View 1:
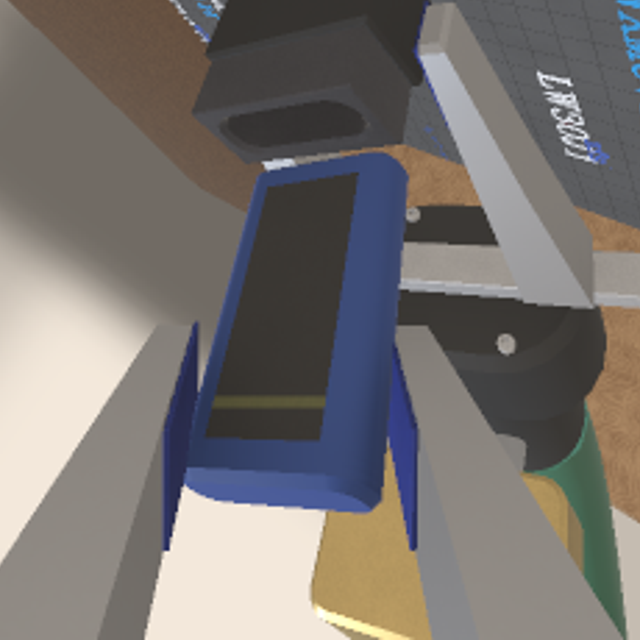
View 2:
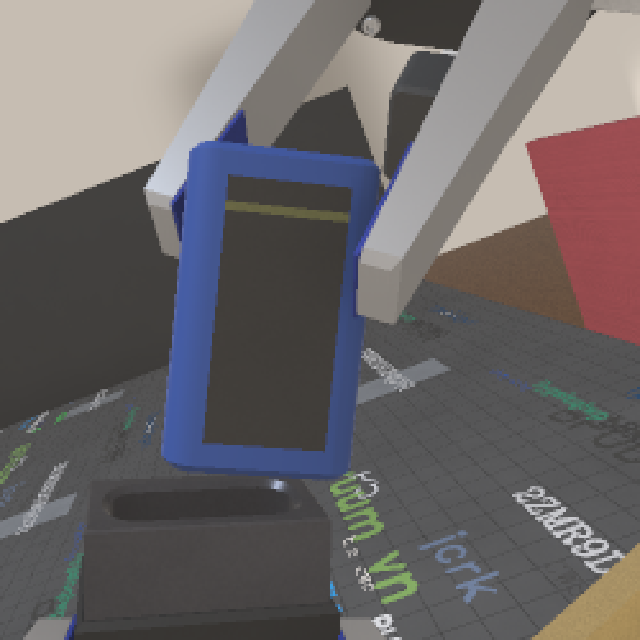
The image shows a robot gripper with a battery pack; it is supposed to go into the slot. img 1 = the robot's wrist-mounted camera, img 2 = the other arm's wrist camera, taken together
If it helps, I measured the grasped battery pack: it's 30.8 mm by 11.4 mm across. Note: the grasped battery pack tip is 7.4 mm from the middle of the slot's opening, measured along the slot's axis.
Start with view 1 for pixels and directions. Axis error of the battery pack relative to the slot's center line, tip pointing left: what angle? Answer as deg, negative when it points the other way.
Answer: +2
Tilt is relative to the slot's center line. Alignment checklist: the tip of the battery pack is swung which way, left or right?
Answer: left
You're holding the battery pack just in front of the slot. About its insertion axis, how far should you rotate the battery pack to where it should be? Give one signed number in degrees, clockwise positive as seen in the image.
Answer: -2°
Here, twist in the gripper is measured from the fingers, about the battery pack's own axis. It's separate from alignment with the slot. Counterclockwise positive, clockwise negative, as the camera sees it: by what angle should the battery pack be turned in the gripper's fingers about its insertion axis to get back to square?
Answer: -31°
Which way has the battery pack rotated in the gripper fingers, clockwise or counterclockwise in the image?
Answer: Counterclockwise
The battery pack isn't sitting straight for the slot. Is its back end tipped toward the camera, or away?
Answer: Toward
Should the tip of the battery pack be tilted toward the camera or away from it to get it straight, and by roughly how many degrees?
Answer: Toward the camera, 5°
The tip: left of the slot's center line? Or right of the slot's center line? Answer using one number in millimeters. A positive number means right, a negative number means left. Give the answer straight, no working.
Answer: +9
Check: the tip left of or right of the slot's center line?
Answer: right
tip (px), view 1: [330, 173]
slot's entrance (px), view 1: [292, 129]
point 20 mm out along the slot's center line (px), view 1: [265, 224]
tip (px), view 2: [254, 466]
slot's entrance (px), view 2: [203, 498]
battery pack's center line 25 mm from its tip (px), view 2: [269, 315]
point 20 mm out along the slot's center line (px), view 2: [204, 383]
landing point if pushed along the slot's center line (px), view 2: [253, 510]
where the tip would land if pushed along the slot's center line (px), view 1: [338, 140]
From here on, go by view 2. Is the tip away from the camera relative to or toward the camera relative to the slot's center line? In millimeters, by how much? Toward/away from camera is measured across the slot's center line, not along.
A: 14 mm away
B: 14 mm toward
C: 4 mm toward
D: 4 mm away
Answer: C
